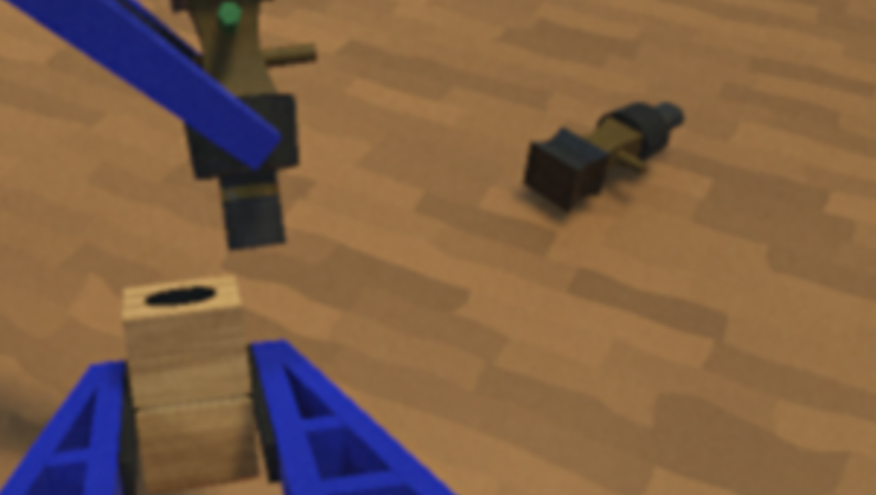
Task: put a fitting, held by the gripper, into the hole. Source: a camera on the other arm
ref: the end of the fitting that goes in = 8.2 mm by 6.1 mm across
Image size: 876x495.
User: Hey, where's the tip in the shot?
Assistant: (257, 247)
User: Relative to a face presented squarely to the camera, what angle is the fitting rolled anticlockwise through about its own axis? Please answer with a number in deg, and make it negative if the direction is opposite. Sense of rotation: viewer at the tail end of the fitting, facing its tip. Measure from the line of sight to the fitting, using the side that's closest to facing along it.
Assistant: 2
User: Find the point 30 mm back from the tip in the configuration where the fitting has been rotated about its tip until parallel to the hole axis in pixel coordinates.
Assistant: (233, 28)
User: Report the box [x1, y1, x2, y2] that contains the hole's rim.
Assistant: [144, 285, 217, 307]
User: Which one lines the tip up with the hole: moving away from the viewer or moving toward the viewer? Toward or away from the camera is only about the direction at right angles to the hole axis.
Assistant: Toward
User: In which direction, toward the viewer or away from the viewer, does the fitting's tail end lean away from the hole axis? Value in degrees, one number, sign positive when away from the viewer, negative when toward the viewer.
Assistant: 18
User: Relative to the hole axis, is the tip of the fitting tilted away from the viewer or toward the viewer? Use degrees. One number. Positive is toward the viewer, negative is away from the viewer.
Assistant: 18
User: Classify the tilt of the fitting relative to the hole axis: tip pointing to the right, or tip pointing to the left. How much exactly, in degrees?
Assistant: Right, 1°
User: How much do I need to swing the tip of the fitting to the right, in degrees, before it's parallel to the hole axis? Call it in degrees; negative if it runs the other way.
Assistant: -1
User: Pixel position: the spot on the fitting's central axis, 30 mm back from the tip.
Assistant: (228, 32)
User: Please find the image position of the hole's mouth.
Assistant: (180, 296)
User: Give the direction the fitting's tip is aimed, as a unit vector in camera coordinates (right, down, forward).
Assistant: [0.13, 0.99, -0.06]
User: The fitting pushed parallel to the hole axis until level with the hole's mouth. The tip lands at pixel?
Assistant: (258, 254)
